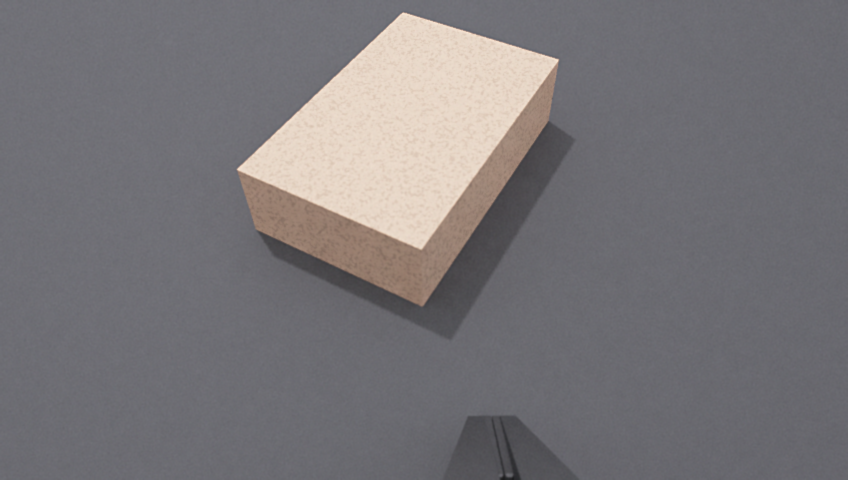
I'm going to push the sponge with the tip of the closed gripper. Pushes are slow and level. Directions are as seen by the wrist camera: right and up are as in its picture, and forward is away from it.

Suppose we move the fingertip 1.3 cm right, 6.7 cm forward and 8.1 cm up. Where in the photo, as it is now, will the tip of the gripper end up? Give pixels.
[509, 138]

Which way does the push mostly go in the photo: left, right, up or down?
up

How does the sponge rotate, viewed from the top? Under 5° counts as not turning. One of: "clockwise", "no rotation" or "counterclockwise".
counterclockwise
